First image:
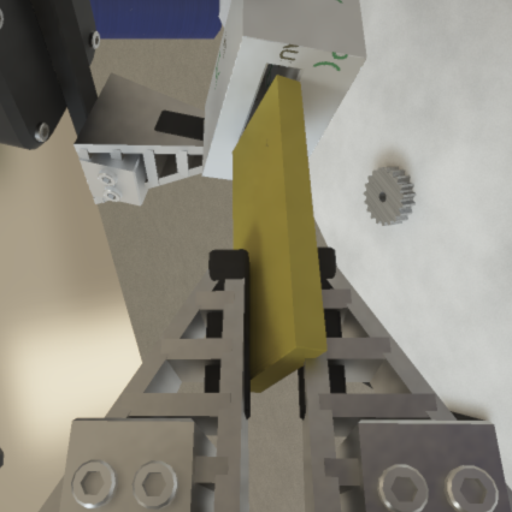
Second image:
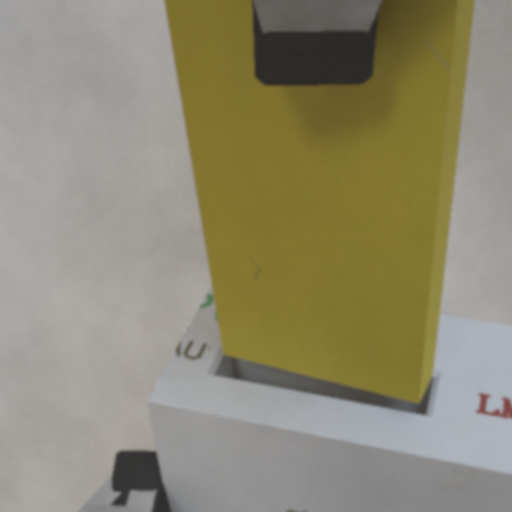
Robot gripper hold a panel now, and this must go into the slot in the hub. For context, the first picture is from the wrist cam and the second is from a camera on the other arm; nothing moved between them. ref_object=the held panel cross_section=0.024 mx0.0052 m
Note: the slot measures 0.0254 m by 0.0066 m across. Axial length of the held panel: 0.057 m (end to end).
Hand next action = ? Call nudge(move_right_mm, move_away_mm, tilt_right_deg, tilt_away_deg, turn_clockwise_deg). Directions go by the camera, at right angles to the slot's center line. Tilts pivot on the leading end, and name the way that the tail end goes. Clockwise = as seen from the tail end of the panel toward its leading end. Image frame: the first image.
nudge(0.8, -0.1, -1, 4, -9)
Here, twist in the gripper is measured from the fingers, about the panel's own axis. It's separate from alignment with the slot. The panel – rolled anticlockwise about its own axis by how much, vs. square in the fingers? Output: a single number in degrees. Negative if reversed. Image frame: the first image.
-26
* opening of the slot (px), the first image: (267, 111)
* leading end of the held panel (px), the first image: (263, 118)
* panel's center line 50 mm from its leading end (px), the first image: (274, 334)
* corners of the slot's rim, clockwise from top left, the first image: (268, 65), (300, 71), (265, 149), (239, 145)
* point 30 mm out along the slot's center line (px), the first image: (269, 231)
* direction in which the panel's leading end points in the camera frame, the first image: [0.00, -0.87, 0.49]
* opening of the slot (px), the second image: (323, 372)
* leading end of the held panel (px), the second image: (325, 364)
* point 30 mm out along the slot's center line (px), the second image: (336, 116)
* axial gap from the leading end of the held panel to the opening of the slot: 2 mm
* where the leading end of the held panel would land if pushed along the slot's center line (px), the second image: (324, 376)
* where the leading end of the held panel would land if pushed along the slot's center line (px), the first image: (263, 112)
